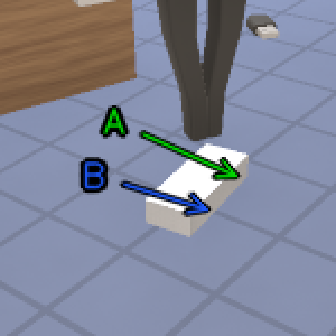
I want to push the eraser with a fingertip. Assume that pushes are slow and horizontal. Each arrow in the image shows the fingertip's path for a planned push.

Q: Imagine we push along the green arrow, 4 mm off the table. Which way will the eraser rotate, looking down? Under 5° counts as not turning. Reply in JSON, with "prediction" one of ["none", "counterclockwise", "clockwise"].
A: {"prediction": "clockwise"}
